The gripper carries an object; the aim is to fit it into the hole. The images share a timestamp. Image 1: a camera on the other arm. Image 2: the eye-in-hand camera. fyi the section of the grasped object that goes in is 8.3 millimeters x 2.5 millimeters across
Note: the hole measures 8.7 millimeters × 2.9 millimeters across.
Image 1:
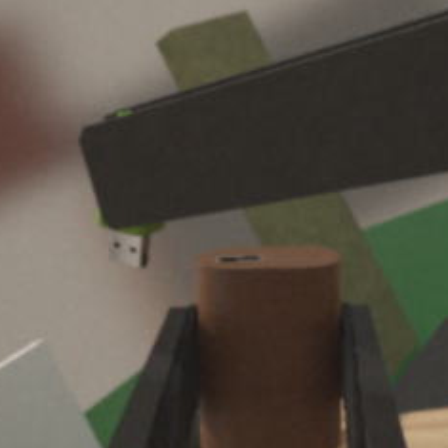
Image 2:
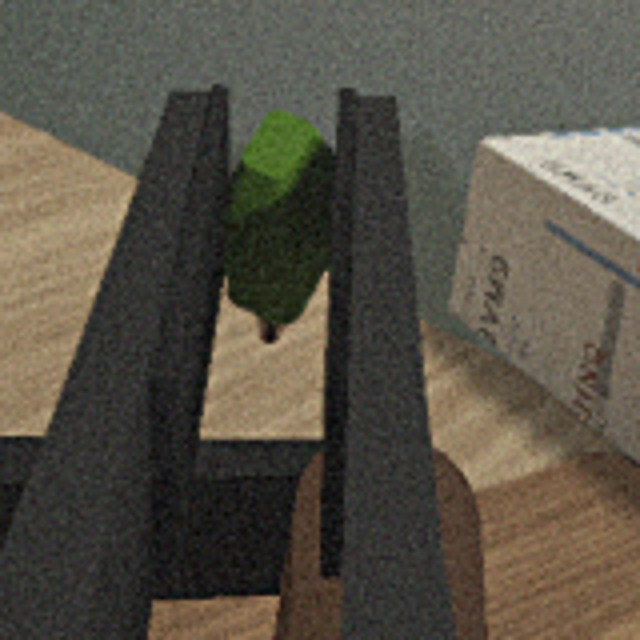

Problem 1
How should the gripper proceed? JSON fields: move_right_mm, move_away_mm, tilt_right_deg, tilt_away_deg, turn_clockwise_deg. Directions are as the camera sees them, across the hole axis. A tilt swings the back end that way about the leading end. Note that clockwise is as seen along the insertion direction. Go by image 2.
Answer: {"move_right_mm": 11.9, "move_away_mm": -18.5, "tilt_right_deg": 5, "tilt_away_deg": 8, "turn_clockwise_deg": -24}
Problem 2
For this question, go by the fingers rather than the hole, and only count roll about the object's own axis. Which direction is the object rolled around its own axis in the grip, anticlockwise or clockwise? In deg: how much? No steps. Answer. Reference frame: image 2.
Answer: Clockwise, 24.2°
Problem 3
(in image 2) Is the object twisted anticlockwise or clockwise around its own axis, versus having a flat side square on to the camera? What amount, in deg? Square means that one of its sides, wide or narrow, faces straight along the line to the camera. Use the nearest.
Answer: Clockwise, 29.5°
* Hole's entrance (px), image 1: (239, 259)
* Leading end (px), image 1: (128, 262)
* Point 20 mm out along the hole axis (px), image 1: (237, 160)
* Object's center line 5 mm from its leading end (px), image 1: (130, 236)
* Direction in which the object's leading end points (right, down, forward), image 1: [-0.11, 0.98, 0.15]
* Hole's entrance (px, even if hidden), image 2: (371, 518)
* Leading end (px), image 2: (282, 309)
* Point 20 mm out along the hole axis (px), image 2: (399, 382)
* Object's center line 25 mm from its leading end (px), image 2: (278, 163)
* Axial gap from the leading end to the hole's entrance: 2 mm
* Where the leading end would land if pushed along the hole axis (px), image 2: (281, 322)
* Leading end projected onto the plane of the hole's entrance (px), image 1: (128, 273)
